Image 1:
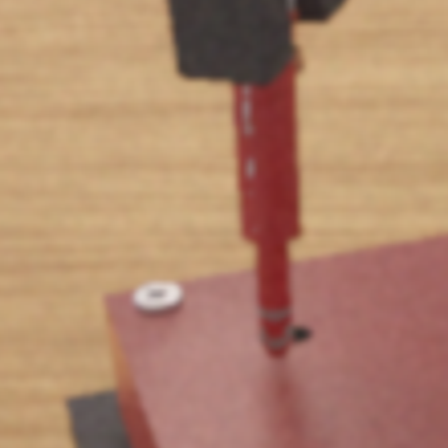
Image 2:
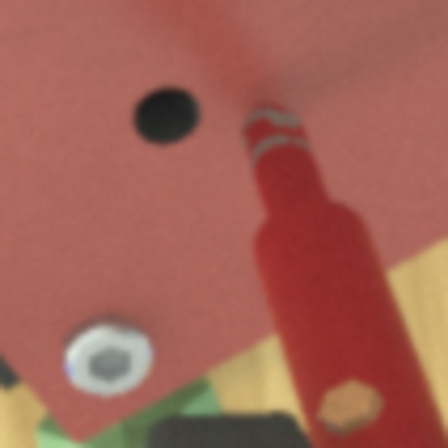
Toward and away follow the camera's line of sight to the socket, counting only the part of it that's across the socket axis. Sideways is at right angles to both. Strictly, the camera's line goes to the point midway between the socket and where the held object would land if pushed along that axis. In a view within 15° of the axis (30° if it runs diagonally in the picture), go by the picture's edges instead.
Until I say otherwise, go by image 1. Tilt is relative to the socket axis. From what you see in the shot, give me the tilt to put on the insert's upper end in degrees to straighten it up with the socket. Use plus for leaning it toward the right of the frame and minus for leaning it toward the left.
-2°

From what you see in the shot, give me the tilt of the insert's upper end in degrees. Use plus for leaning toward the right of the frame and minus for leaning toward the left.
2°

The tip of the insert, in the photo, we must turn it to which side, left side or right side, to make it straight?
right

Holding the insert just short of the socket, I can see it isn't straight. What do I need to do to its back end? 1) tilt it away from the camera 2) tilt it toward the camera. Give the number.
2

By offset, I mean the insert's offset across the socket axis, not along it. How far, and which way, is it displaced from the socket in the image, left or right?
2.0 mm left

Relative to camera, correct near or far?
Far

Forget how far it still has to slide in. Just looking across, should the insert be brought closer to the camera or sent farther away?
farther away
